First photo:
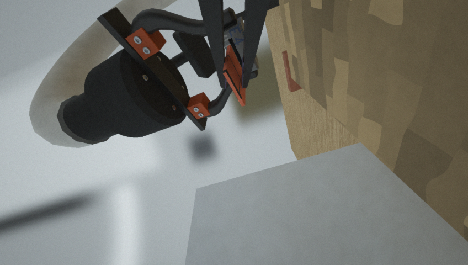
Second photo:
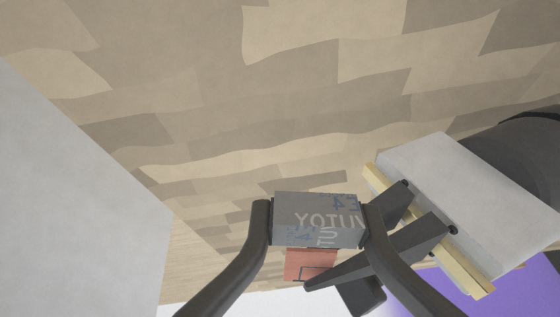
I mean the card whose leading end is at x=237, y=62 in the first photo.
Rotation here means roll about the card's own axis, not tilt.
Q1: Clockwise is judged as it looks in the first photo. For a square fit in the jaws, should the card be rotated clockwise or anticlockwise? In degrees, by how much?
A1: 26.1 degrees clockwise

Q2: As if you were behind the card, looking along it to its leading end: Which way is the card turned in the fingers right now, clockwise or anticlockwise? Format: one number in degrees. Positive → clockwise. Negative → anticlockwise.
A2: -26.1

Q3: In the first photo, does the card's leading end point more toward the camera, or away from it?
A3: away
